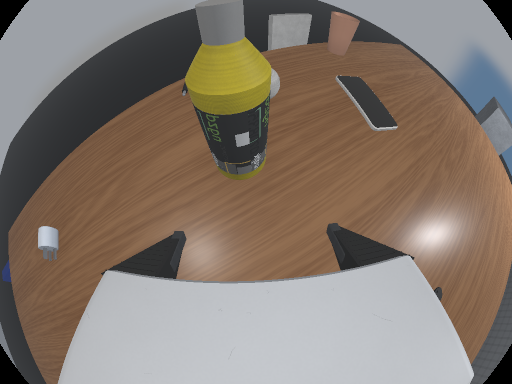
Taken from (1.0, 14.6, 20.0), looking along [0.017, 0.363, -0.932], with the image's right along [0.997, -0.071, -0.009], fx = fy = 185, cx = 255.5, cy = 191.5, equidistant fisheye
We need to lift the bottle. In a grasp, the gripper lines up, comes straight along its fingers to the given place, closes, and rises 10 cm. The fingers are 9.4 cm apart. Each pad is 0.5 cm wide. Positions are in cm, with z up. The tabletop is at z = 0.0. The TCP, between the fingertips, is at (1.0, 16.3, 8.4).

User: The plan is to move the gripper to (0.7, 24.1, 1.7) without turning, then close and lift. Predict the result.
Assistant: A finger catches its edge, and pushes it aside.
